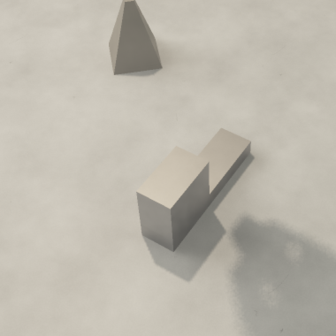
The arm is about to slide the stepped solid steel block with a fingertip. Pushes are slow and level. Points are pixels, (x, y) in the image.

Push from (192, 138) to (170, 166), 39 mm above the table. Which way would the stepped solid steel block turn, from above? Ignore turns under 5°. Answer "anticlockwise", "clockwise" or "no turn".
anticlockwise
